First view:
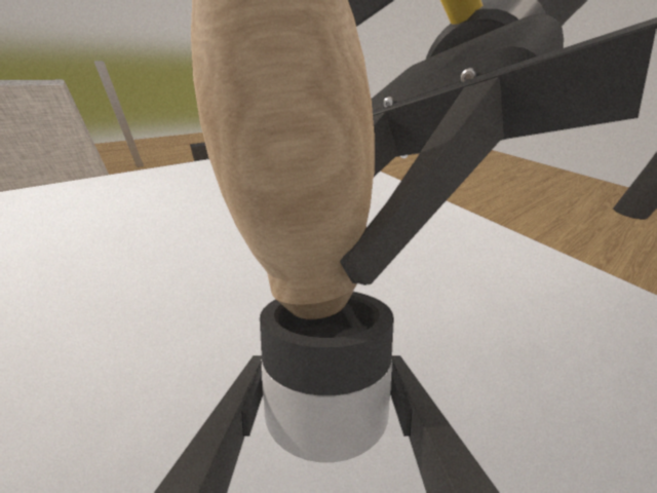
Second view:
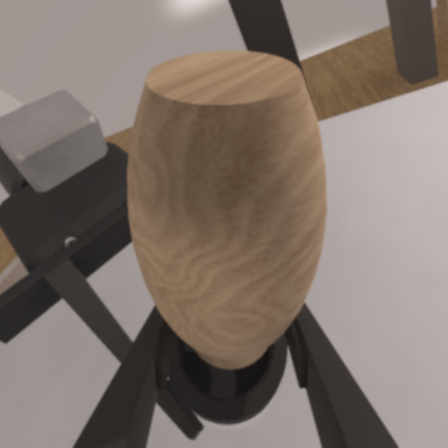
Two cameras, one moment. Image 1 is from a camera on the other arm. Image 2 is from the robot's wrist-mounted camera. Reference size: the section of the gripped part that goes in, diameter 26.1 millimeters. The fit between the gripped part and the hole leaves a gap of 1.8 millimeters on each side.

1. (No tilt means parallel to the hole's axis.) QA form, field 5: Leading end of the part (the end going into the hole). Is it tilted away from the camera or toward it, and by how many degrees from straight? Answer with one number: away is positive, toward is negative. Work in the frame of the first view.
5°
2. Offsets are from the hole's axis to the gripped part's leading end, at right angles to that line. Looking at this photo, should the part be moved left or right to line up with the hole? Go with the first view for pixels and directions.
It should be moved right.
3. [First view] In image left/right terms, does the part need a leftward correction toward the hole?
No
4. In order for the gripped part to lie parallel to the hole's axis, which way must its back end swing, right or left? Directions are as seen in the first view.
right
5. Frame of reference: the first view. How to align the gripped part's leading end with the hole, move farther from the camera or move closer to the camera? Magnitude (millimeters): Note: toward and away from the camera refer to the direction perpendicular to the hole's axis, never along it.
0.3 mm closer
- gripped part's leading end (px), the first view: (318, 303)
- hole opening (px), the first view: (326, 310)
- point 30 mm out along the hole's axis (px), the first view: (326, 211)
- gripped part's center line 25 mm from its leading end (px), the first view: (305, 223)
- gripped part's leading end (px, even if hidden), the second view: (230, 332)
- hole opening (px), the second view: (224, 340)
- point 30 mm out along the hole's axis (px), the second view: (219, 305)
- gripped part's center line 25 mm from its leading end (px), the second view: (229, 287)
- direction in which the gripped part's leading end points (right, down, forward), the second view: [0.03, 0.81, 0.59]
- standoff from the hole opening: 2.2 mm
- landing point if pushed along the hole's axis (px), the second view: (230, 334)
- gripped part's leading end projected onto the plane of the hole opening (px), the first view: (318, 310)
